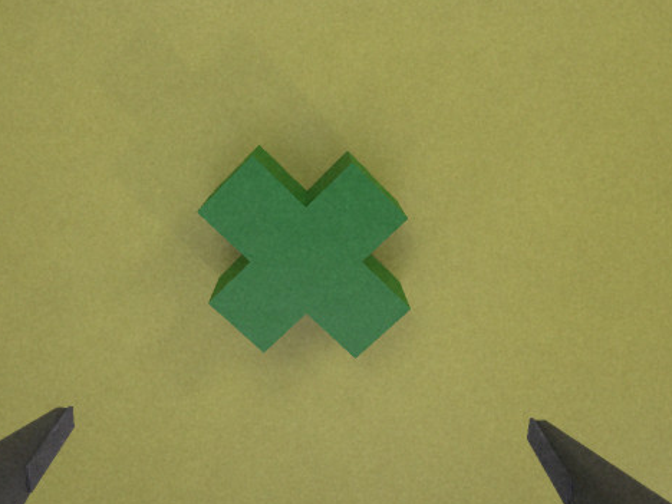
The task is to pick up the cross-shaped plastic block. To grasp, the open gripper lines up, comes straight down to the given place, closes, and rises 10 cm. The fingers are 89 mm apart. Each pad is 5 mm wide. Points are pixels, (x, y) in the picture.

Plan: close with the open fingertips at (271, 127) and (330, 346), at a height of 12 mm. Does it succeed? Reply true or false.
true
